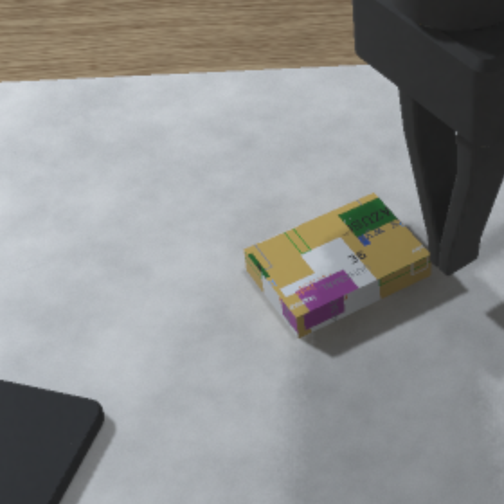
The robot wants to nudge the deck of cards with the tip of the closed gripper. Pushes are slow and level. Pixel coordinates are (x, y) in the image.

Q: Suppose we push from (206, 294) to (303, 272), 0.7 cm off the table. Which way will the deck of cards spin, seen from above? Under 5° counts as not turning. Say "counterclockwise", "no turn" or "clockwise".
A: no turn
